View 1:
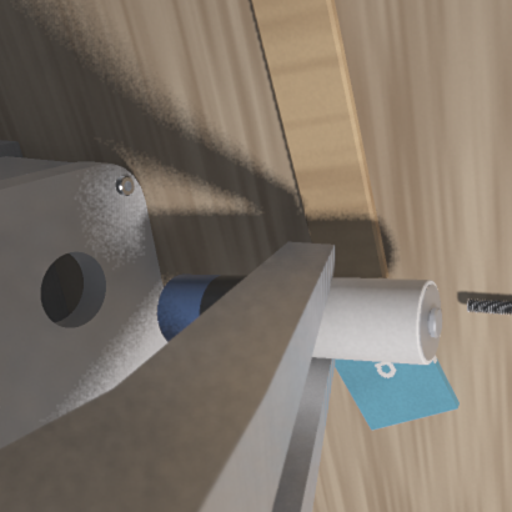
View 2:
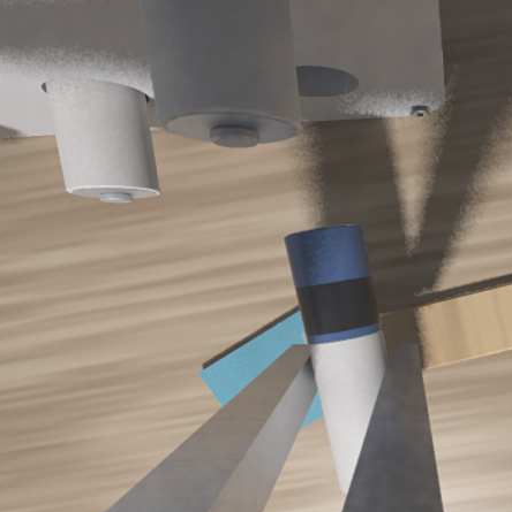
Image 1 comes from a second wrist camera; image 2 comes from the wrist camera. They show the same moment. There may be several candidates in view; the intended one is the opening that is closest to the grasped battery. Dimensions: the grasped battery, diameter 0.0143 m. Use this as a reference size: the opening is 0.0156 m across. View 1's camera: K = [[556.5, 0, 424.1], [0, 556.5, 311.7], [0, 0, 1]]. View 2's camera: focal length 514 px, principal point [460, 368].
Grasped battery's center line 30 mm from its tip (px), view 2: [356, 386]
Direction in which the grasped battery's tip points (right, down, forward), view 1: [-0.96, -0.04, 0.28]
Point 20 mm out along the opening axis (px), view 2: [325, 202]
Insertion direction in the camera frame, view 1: [-0.96, -0.14, 0.23]
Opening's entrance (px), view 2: [313, 82]
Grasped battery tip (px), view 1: [182, 311]

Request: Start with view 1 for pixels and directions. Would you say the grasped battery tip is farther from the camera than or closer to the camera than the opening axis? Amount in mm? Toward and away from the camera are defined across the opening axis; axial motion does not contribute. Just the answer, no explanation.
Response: Farther, 0.7 mm

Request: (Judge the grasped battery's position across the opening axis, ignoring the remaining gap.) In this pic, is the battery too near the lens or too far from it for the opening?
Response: Too far
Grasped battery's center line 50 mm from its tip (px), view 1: [431, 322]

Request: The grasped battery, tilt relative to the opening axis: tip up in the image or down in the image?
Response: Down

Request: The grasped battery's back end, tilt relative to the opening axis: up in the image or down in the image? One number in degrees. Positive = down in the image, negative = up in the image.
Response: -6
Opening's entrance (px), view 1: [75, 290]
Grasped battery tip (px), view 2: [323, 230]
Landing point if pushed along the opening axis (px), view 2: [308, 83]
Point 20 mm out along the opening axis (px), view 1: [159, 303]

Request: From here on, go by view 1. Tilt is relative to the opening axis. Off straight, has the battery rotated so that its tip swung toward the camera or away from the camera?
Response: Away from the camera

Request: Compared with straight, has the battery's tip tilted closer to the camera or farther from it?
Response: Farther from the camera.
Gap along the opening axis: 24.9 mm
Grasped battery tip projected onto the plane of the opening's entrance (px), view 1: [77, 294]

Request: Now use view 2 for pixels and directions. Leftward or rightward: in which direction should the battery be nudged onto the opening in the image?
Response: Rightward

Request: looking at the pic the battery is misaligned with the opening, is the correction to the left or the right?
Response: to the right
